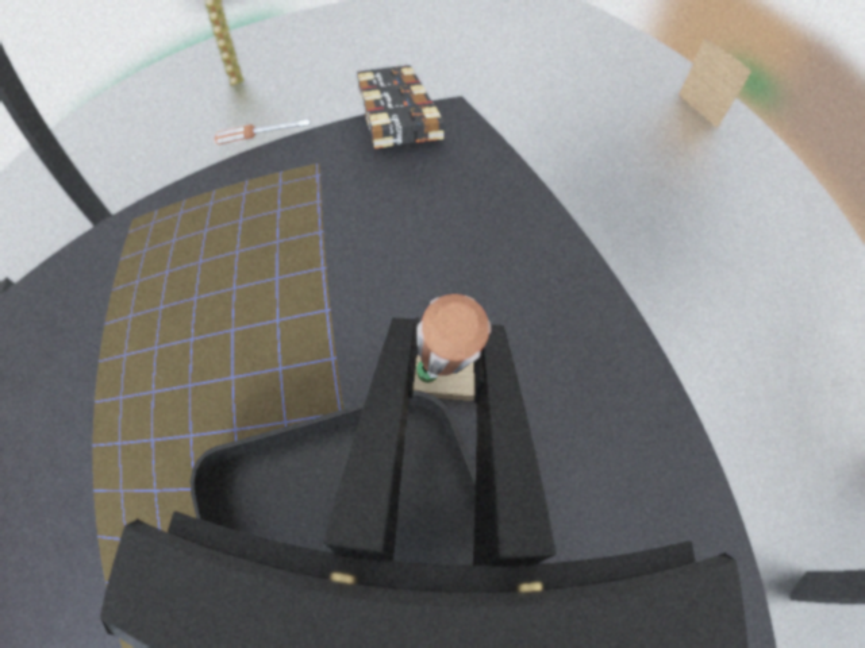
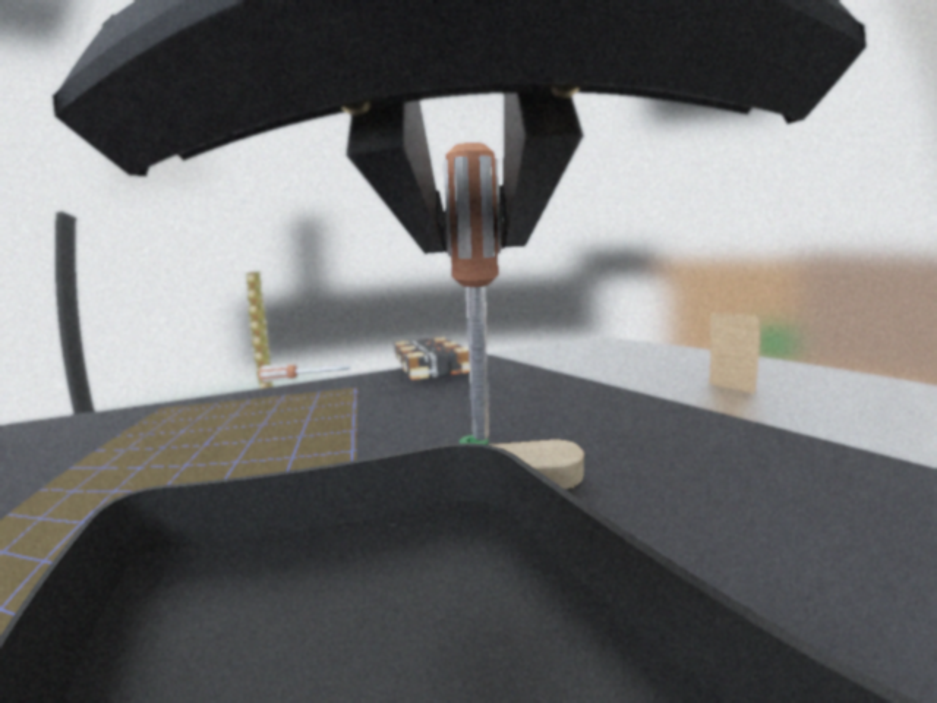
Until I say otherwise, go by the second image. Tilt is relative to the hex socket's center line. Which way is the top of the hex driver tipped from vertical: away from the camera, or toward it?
toward

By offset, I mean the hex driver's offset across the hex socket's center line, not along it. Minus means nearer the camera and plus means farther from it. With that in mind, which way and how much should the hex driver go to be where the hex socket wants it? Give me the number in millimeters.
+3 mm

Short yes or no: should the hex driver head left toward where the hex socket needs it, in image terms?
Yes
